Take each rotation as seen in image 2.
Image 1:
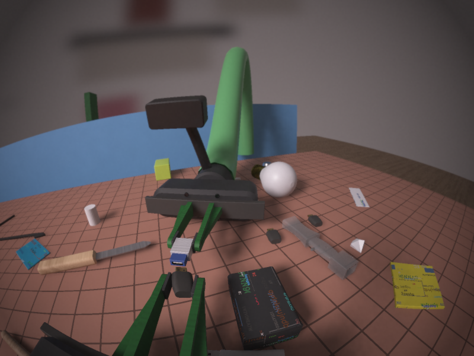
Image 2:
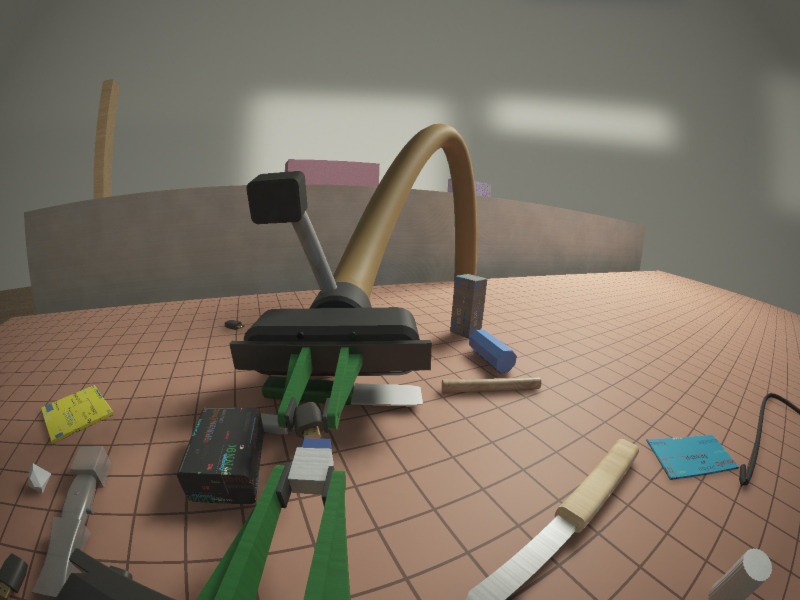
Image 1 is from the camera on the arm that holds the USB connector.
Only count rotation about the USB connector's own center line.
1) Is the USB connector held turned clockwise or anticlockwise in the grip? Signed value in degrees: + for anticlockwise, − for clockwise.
14
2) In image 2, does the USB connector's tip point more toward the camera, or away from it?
toward
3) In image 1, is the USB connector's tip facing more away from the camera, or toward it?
away
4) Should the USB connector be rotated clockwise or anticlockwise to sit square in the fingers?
clockwise
